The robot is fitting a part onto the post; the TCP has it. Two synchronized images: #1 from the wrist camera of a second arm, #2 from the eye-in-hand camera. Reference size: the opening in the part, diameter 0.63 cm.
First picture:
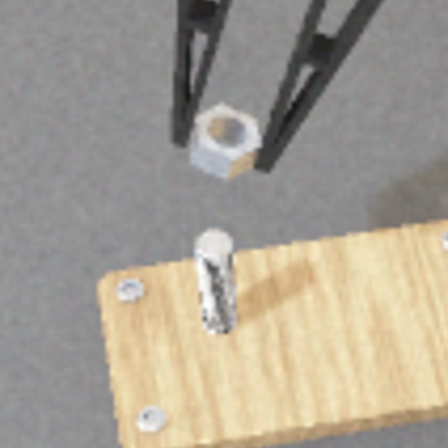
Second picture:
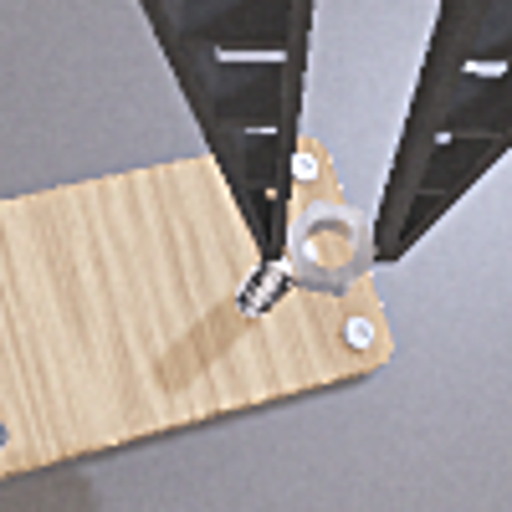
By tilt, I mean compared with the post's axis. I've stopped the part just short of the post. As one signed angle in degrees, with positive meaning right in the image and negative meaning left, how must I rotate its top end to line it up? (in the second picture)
15°
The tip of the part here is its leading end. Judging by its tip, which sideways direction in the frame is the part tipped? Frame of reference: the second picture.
Right
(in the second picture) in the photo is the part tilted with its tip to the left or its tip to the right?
right
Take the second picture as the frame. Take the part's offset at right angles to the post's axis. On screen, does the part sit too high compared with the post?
No
